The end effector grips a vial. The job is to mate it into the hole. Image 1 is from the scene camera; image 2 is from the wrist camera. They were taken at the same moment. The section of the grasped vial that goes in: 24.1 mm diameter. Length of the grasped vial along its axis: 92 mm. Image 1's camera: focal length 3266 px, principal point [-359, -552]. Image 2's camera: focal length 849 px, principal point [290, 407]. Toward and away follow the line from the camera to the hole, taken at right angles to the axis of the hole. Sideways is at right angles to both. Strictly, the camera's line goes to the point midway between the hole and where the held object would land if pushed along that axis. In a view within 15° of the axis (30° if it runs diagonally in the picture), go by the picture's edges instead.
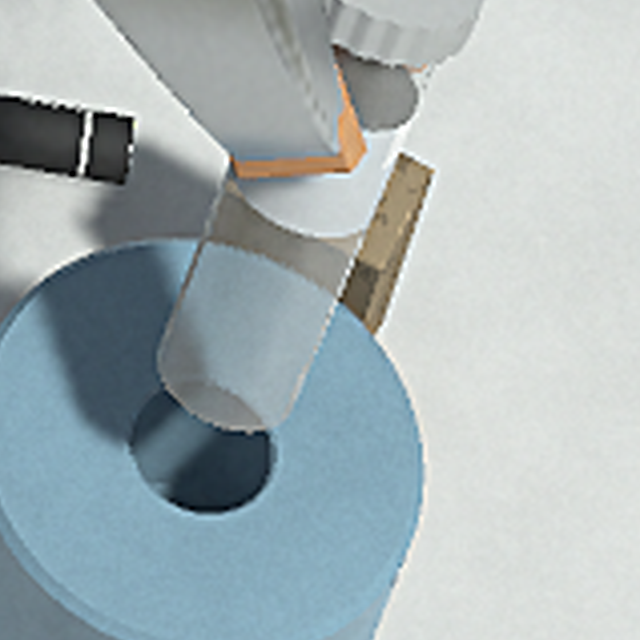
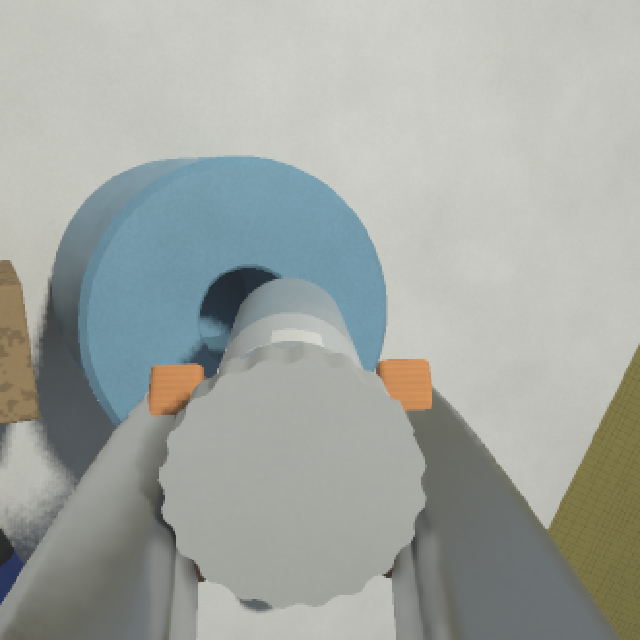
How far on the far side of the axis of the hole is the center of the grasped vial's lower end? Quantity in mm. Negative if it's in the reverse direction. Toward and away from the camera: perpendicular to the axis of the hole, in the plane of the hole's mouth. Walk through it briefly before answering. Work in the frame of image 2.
Image 2: tip at [289, 333], hole at [248, 318]
Image 1: tip at [224, 380], hole at [202, 444]
Let g be the gap along the axis, d the offset away from image 2's camera, and s the offset downward in image 2
s ≈ -1.2 mm
In image 2 it looks 9.2 mm out along the axis: 0.34 g + 0.94 d + 0.01 s = 9.2
In image 1 it looks 11.2 mm out along the axis: 0.46 g - 0.64 d + 0.62 s = 11.2
Solving: g = 26.3 mm, d = 0.3 mm
Answer: 0.3

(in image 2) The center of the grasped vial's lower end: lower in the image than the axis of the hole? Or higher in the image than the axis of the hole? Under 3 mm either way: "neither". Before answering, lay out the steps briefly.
Tip at [289, 333], hole at [248, 318]
Gap along the axis ≈ 26.4 mm
Pushed straight in, it lands at [252, 314]
Its miss has a component of 5.1 px up in the image
Scale that way ≈ 4.09 px/mm
Offset = 5.1 / 4.09 = 1.2 mm
Answer: neither

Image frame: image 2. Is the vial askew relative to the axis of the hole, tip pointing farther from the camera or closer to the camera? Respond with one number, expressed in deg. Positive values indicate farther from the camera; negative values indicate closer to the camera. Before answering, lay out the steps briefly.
Tip at [289, 333]
50 mm back along its center line: [290, 392]
If it were straight, that would be at [394, 386]
The difference has a component of 80.8 px closer to the camera
At about 5.46 px/mm, that's 80.8 / 5.46 = 14.8 mm
Its back end leans asin(14.8 / 50) = 17° that way, so its tip points farther from the camera
Answer: 17

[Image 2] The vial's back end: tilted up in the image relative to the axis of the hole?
No
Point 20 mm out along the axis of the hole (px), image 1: [216, 391]
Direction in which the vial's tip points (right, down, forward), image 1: [-0.19, 0.85, 0.50]
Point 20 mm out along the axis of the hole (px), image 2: [275, 332]
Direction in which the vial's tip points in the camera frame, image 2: [-0.01, -0.27, 0.96]
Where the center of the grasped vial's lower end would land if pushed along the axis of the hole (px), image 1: [204, 451]
